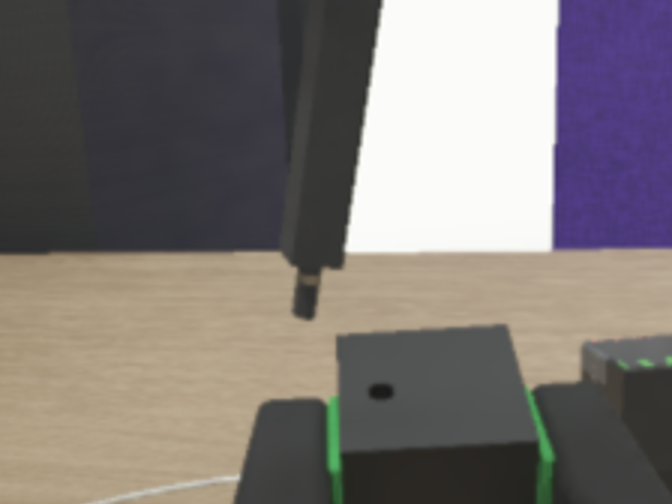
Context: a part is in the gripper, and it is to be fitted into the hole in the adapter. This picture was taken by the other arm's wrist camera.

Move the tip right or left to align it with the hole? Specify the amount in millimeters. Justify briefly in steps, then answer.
Tip at [303, 315], hole at [381, 391]
Gap along the axis ≈ 12.3 mm
Pushed straight in, it lands at [309, 406]
Its miss has a component of 72.2 px left
Scale that way ≈ 8.0 px/mm
Offset = 72.2 / 8.0 = 9.0 mm
Answer: Right, 9.0 mm
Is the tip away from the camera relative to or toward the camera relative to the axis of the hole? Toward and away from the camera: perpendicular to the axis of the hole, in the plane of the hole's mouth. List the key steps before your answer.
Tip at [303, 315], hole at [381, 391]
Gap along the axis ≈ 12.3 mm
Pushed straight in, it lands at [309, 406]
Its miss has a component of 10.6 px toward the camera
Scale that way ≈ 4.01 px/mm
Offset = 10.6 / 4.01 = 2.6 mm
Answer: Toward
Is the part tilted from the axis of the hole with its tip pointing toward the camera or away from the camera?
Toward
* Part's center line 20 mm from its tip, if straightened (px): [290, 143]
